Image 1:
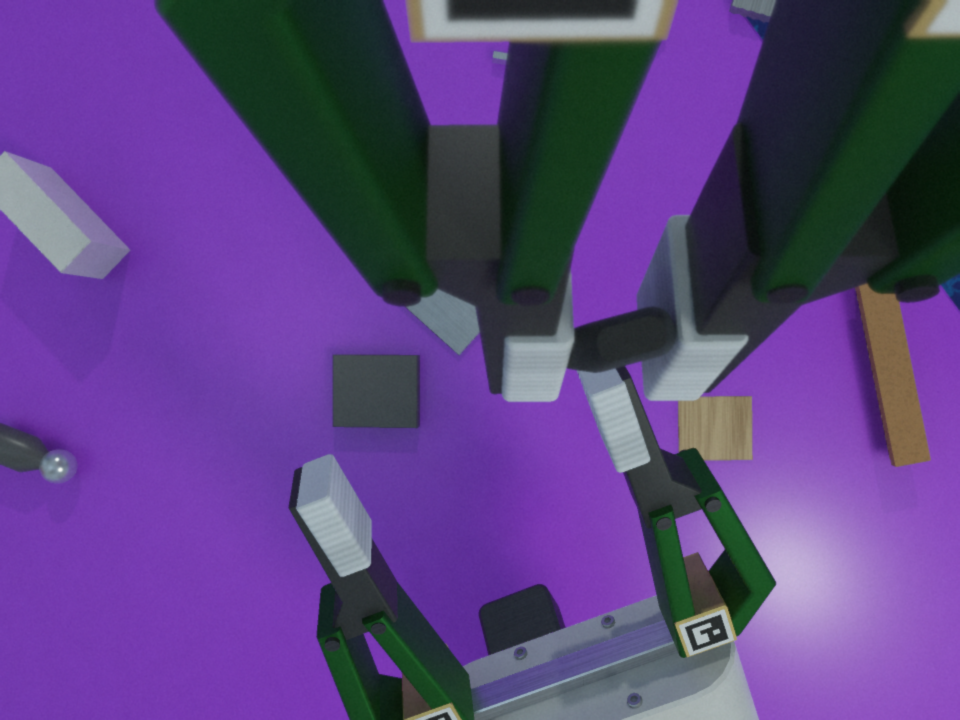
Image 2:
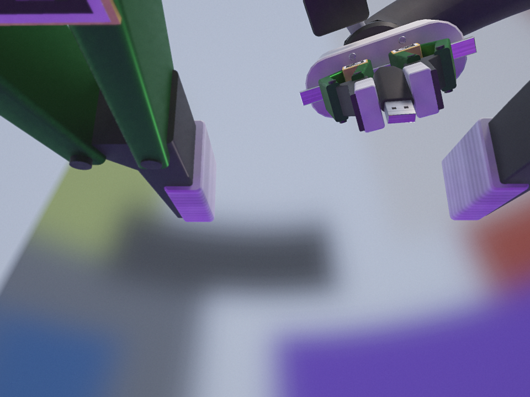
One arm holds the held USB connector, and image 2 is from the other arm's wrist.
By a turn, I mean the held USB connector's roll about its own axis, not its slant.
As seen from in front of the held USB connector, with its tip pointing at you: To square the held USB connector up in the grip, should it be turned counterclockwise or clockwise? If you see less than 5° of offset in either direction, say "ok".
counterclockwise
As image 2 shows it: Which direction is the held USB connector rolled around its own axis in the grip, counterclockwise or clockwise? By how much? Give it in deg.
clockwise, 15°
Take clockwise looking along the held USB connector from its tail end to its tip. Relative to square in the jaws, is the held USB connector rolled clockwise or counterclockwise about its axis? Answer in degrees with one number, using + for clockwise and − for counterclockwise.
-15
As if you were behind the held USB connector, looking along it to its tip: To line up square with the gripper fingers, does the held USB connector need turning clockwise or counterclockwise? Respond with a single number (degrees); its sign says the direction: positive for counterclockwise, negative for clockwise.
-15
